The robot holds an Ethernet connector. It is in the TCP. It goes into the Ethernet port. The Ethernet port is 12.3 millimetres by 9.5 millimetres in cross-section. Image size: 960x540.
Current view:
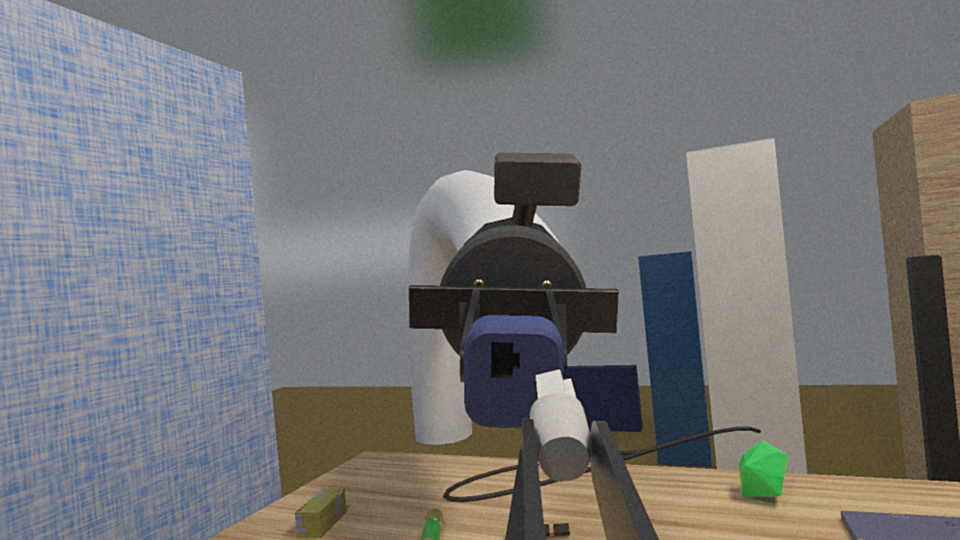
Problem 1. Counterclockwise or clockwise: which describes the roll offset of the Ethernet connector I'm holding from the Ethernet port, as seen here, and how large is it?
Counterclockwise, 17°.
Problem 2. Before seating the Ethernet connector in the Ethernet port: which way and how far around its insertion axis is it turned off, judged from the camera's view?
counterclockwise 17°
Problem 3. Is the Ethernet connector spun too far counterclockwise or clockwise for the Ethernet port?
Counterclockwise
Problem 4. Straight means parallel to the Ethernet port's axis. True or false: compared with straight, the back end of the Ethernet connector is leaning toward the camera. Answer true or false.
false
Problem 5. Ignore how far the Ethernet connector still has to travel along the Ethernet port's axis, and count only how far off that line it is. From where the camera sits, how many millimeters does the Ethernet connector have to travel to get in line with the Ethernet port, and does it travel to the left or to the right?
15 mm, to the left
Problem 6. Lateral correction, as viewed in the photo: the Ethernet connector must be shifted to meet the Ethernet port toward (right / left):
Left
